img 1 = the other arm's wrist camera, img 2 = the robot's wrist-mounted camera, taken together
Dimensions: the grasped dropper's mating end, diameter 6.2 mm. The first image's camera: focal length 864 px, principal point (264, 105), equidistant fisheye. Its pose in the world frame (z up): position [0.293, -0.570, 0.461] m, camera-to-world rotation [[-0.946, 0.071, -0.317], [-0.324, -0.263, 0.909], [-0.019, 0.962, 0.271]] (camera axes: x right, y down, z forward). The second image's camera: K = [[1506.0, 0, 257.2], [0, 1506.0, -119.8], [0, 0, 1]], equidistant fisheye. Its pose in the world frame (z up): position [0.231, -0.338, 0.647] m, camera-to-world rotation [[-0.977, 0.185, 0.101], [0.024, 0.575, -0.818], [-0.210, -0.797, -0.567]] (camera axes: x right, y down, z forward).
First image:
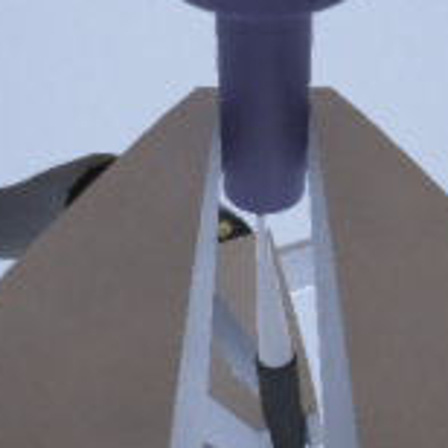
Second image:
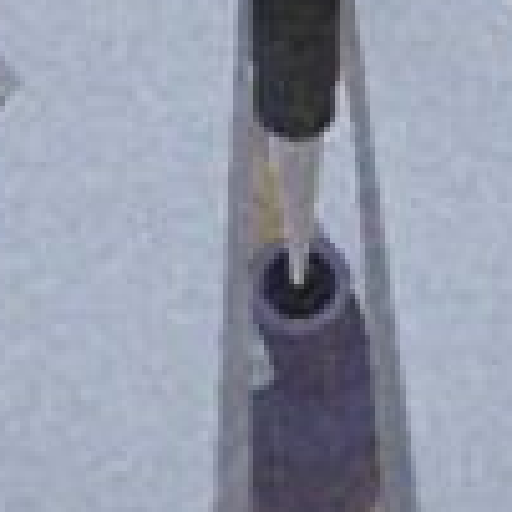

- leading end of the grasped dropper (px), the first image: (259, 214)
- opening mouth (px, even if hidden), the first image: (264, 186)
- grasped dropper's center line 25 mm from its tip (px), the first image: (272, 324)
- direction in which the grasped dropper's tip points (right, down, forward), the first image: [-0.09, -0.87, -0.49]
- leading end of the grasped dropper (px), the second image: (298, 278)
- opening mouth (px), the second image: (298, 283)
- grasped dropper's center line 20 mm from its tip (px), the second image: (297, 184)
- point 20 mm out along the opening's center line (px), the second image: (295, 226)
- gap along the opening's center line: 8 mm
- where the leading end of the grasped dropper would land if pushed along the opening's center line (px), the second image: (299, 300)
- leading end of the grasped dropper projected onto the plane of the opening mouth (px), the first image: (259, 177)
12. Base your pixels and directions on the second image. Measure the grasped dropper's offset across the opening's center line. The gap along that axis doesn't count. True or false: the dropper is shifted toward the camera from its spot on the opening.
True
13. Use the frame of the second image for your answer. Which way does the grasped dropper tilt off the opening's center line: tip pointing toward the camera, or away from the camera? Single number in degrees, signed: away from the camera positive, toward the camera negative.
-11
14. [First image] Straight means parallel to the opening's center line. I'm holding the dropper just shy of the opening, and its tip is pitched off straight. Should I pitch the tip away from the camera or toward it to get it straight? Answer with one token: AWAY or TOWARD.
TOWARD
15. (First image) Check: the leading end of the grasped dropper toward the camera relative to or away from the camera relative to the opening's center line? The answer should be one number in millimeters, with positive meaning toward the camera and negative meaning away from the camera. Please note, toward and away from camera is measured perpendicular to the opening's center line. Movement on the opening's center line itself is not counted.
-2
